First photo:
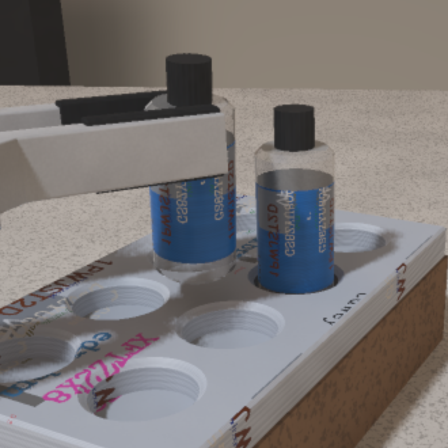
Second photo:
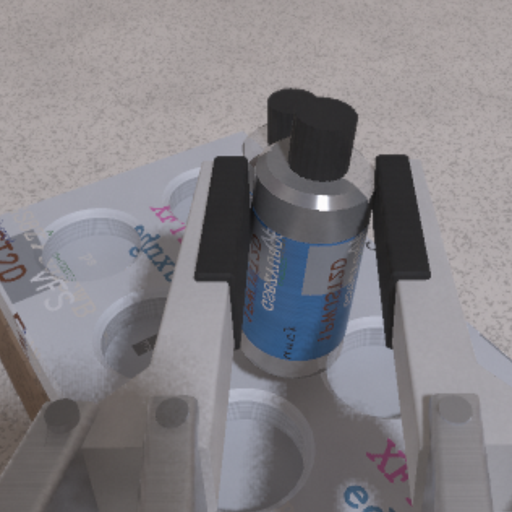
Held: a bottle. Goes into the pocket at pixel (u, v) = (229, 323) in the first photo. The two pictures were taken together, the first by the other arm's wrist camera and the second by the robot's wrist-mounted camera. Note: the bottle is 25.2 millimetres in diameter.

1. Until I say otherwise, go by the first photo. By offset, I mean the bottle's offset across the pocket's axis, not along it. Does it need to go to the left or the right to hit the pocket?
right
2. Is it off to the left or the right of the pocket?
left
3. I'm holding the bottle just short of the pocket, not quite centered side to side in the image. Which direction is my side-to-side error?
Leftward.
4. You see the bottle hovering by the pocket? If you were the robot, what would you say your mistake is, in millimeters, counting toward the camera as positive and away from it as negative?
-21.6 mm
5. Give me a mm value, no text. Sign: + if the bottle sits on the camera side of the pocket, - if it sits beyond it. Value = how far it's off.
-21.6
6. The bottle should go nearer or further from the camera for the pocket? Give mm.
Nearer, 21.6 mm.
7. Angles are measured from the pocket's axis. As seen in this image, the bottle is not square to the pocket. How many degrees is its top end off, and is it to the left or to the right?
1.7 degrees, to the right
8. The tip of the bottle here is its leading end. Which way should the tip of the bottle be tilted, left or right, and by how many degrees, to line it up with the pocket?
Right, 1.7 degrees
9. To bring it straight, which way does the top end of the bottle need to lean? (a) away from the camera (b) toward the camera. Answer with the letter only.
a
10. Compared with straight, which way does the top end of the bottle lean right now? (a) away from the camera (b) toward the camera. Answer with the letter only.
b
